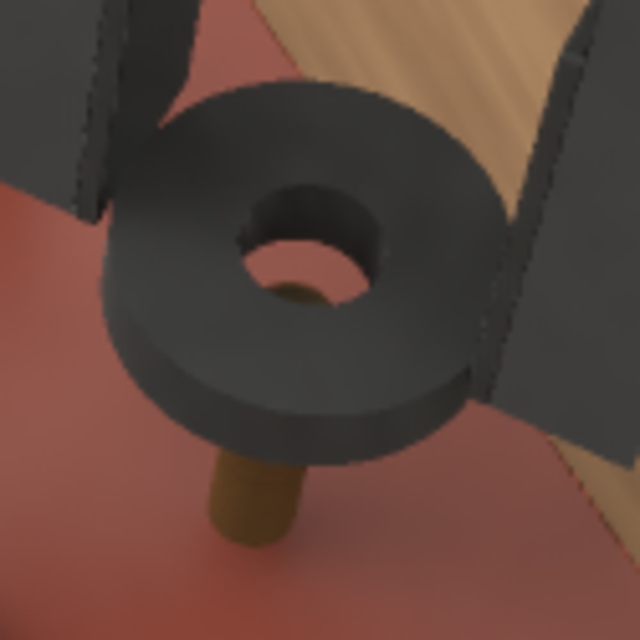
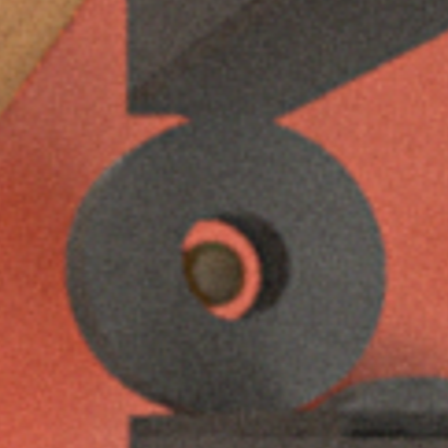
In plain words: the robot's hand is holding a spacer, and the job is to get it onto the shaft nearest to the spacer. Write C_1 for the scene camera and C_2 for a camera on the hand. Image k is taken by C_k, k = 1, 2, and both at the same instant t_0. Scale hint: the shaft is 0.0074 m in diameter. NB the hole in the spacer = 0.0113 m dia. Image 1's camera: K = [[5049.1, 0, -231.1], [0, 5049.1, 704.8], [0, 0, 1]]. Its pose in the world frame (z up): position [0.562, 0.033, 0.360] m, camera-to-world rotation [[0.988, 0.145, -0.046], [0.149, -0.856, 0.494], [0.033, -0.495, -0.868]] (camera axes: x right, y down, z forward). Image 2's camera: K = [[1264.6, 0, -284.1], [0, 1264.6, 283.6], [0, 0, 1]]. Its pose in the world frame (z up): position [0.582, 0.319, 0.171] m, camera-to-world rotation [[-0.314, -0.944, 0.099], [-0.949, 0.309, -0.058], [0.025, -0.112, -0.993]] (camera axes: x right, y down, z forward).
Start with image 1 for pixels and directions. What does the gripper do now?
It's lined up and straight, so guide it straight on.
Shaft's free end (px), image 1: [294, 312]
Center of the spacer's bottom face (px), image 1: [300, 299]
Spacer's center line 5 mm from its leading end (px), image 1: [308, 262]
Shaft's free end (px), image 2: [217, 272]
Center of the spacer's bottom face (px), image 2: [206, 272]
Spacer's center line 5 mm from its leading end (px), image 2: [226, 266]
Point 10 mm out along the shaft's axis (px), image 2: [259, 260]
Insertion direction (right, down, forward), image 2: [-0.02, 0.11, 0.99]
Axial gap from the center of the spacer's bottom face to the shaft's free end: 0.1 mm
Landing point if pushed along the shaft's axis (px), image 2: [206, 272]
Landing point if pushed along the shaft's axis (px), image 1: [300, 300]
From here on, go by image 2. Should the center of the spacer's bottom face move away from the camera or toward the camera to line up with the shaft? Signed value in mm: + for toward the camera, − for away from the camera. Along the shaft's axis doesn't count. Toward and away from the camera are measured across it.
-1.2
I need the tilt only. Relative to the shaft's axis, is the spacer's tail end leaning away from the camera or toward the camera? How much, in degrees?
0 degrees
